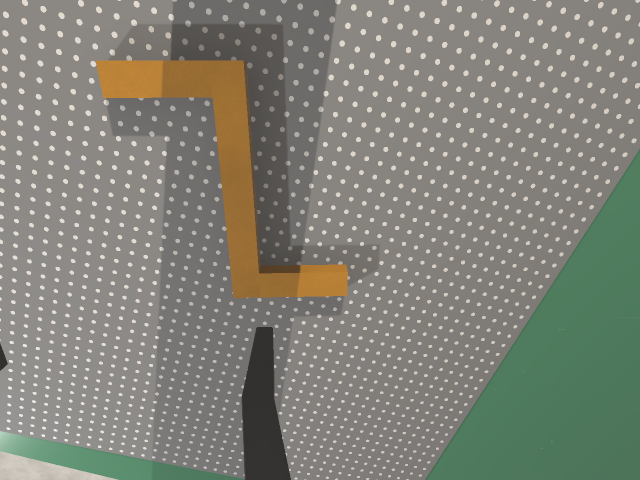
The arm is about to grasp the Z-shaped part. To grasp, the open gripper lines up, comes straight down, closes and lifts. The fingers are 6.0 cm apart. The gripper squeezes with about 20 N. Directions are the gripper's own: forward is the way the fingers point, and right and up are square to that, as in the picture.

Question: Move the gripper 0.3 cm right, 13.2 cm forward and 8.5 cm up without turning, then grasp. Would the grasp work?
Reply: No

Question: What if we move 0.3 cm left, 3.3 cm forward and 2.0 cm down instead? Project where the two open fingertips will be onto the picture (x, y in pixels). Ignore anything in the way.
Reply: [84, 330] and [262, 330]
